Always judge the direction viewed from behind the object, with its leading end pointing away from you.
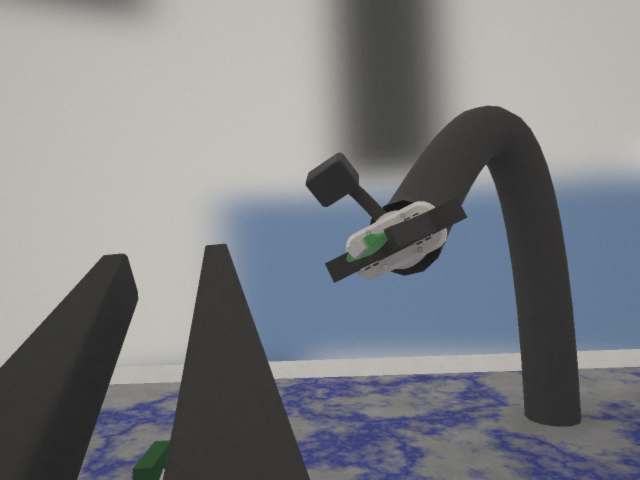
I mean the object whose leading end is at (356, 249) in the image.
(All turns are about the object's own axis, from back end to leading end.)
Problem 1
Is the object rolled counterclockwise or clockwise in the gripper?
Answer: Clockwise
